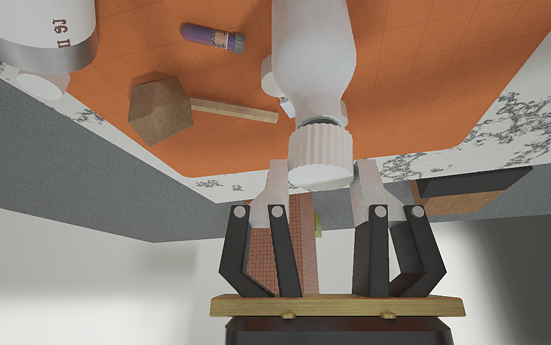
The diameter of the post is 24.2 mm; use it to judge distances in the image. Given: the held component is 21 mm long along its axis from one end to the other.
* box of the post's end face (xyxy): [296, 116, 342, 142]
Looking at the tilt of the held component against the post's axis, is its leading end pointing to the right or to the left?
right
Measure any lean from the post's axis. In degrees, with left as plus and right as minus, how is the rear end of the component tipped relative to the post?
+5.6°
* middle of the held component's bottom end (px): (320, 141)
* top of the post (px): (319, 130)
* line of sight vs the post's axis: 55.5 degrees
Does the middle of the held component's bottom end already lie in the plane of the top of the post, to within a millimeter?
no
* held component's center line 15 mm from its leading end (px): (319, 168)
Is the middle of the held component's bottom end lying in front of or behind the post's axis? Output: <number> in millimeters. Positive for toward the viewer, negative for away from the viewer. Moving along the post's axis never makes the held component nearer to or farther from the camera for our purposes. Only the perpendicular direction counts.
0
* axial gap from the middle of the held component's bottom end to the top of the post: 7 mm
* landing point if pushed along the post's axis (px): (319, 130)
